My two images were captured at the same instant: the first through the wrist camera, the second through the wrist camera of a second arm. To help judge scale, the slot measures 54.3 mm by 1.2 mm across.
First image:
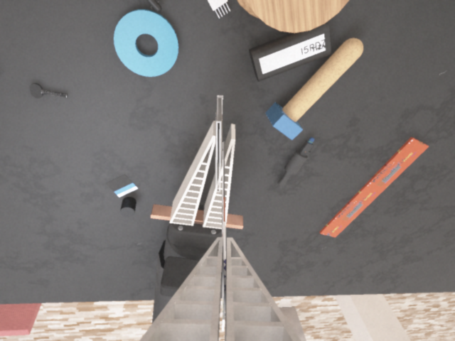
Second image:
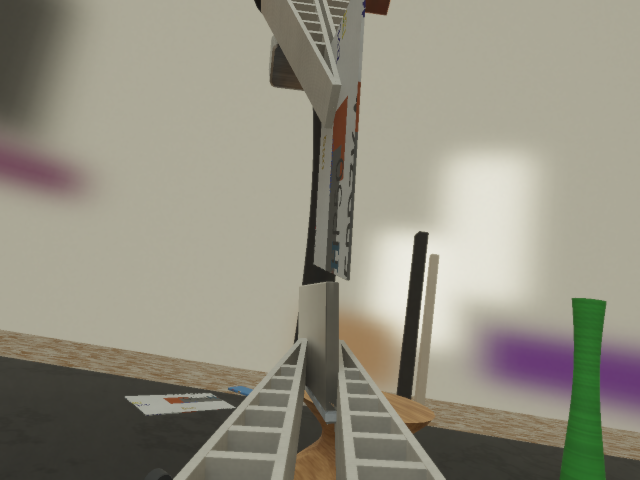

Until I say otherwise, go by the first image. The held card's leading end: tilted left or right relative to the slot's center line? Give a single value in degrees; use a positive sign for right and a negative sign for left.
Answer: -1
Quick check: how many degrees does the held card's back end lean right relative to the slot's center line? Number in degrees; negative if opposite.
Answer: +1
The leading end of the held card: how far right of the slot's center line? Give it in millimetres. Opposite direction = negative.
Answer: +3.4
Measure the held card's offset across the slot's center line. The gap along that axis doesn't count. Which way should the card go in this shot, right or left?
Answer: It should go left.
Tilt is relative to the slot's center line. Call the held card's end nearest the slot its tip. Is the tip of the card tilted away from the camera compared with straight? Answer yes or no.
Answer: no
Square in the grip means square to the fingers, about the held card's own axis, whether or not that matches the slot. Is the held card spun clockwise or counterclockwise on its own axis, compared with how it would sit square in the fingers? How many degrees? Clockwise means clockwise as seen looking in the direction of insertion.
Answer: 0 degrees
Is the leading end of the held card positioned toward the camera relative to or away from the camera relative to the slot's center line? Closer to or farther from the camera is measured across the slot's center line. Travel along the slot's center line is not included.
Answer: away
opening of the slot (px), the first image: x=218, y=160
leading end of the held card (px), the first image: x=223, y=172
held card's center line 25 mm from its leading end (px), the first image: x=223, y=203
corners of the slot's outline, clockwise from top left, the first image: x=217, y=124, x=219, y=124, x=218, y=189, x=217, y=189
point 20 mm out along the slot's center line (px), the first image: x=217, y=179
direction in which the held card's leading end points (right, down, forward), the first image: [-0.01, -0.73, 0.68]
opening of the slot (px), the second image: x=315, y=284
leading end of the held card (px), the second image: x=328, y=271
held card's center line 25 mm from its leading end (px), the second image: x=332, y=198
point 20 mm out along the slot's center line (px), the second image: x=315, y=229
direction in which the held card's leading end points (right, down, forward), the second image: [-0.06, 1.00, 0.01]
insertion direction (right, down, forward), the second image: [-0.01, 0.99, -0.14]
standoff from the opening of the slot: 4.4 mm
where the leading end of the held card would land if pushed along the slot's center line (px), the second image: x=328, y=283
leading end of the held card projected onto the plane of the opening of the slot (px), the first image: x=223, y=168
